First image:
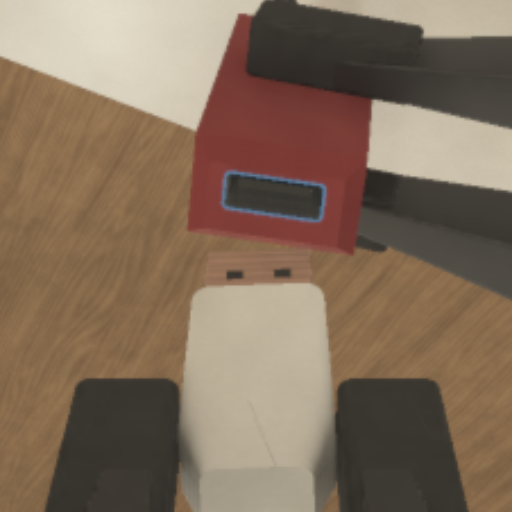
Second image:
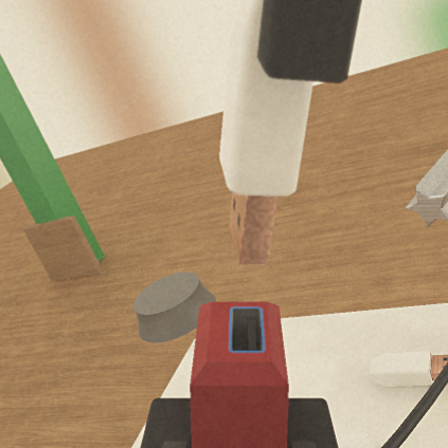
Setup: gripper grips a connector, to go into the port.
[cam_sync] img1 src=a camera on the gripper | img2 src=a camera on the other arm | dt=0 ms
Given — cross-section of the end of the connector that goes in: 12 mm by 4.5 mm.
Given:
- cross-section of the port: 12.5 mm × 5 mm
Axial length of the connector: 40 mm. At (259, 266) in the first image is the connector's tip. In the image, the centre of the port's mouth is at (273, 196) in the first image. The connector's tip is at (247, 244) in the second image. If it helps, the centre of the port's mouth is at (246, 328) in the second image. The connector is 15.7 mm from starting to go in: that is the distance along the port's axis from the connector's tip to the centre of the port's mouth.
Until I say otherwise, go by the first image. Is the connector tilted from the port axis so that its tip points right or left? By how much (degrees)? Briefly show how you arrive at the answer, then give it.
Tip at (259, 266)
30 mm back along its center line: (258, 429)
If it were straight, that would be at (221, 451)
The difference has a component of 31.8 px right
At about 10.77 px/mm, that's 31.8 / 10.77 = 3.0 mm
Its rear end leans asin(3.0 / 30) = 6° that way, so its tip points left
So: 6° left

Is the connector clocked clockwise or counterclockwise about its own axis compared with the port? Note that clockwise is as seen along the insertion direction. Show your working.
Across its tip, its midline runs from (208, 268) to (310, 264)
Matched to the port, that would run from (208, 261) to (310, 271)
So it's rolled about 8° counterclockwise
So: counterclockwise

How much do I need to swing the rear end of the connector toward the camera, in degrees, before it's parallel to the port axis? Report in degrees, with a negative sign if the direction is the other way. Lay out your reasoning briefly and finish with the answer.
If it were straight, the connector would be seen about 35° from end-on
It's seen about 29° from end-on
Its rear end leans 35 - 29 = 6° toward the camera, so its tip points away from the camera
So: -6

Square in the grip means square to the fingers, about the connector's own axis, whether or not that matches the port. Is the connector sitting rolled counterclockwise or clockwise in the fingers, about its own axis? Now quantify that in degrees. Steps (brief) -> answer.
Across its tip, its midline runs from (208, 268) to (310, 264)
Square in the fingers, that would run from (208, 266) to (310, 266)
So it's rolled about 3° counterclockwise
So: 3° counterclockwise
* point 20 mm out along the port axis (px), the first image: (254, 288)
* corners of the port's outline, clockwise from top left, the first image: (227, 172), (323, 186), (319, 220), (224, 206)
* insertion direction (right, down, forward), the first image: [0.10, -0.34, 0.93]
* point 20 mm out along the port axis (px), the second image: (247, 219)
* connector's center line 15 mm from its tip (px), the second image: (257, 157)
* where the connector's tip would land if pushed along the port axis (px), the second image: (246, 328)
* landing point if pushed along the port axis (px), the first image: (274, 196)

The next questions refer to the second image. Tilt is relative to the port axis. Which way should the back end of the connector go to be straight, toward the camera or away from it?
Away from the camera, by 6°.

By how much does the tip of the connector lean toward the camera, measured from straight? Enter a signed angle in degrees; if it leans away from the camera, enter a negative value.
-6°
